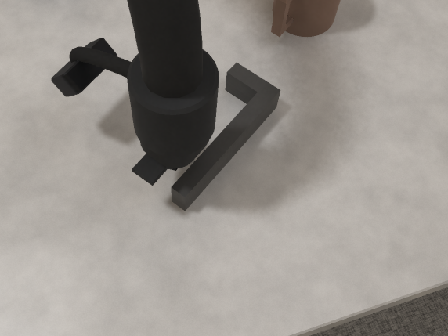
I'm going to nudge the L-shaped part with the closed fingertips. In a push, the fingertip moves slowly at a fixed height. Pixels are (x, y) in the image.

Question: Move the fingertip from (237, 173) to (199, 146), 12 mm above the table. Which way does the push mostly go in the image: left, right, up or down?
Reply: left

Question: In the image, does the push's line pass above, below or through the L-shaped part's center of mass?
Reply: Below it

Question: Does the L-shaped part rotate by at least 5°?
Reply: Yes.
